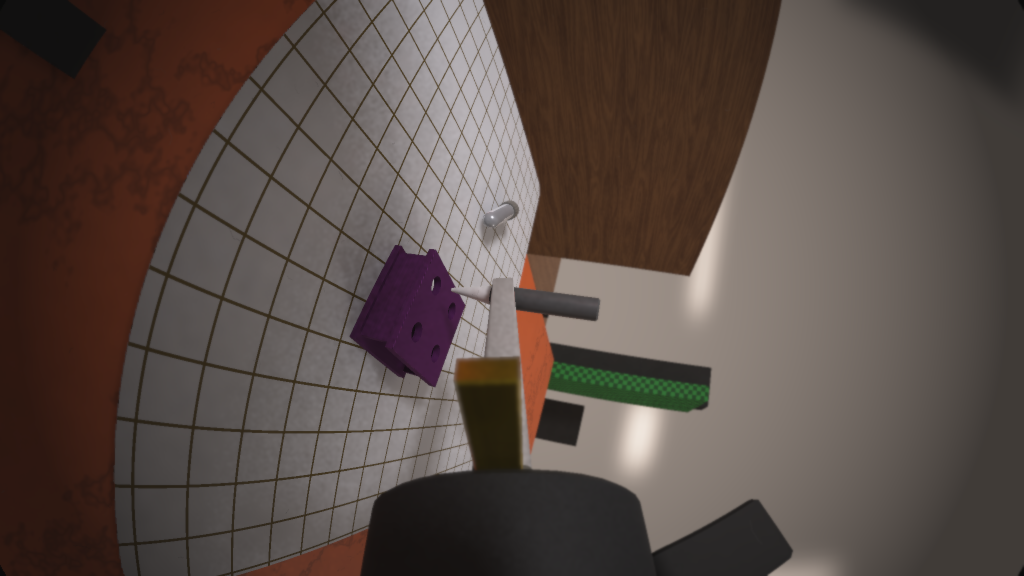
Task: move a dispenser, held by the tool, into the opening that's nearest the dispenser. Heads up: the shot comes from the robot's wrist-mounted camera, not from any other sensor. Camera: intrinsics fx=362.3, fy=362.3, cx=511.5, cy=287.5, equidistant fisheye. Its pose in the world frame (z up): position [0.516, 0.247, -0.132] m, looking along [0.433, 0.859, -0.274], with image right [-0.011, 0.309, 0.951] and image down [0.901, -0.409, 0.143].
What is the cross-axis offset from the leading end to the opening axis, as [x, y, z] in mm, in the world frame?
[-0.1, 1.2, 0.0]
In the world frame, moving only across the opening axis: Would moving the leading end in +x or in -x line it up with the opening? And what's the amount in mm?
-x, 0.1 mm
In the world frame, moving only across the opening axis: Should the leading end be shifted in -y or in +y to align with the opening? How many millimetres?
+y, 1.2 mm
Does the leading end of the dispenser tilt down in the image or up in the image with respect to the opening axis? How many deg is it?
Down, 1 degree
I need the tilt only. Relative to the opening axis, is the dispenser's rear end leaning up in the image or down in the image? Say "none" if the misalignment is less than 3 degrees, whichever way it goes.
none
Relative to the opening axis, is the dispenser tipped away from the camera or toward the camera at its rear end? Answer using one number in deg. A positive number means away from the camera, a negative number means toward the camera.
2
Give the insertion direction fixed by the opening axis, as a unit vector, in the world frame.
[0.00, 0.00, -1.00]
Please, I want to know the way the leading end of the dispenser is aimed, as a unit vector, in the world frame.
[0.00, -0.04, -1.00]
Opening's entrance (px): (436, 285)
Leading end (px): (451, 289)
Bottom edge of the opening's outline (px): (434, 295)
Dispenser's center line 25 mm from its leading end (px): (494, 295)
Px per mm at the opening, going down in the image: 1.8
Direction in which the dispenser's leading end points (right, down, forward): [-0.96, -0.13, 0.24]
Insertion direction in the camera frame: [-0.95, -0.14, 0.27]
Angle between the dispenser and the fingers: 73 degrees
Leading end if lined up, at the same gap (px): (452, 288)
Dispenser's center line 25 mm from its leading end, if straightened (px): (494, 296)
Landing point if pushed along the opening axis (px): (435, 287)
